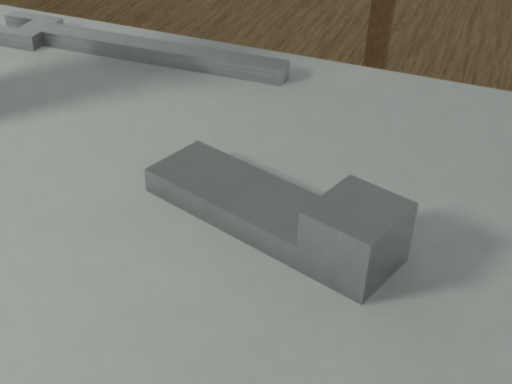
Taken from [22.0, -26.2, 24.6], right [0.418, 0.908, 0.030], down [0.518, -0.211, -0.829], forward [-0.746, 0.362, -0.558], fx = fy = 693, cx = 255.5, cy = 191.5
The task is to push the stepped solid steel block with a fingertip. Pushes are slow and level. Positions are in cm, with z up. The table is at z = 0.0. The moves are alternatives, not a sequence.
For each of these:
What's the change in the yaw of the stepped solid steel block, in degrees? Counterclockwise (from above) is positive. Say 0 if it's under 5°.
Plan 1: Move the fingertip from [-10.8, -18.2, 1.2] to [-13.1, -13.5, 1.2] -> -17
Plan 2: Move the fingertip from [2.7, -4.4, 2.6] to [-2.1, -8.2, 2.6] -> 0
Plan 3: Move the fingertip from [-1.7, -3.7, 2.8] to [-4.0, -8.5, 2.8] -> -15
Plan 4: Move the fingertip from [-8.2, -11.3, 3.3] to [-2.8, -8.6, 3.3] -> 0
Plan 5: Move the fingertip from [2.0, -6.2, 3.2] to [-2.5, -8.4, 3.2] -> 0
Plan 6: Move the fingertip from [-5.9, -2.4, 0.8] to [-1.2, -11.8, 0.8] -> -40
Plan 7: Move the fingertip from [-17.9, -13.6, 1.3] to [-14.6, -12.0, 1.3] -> 0
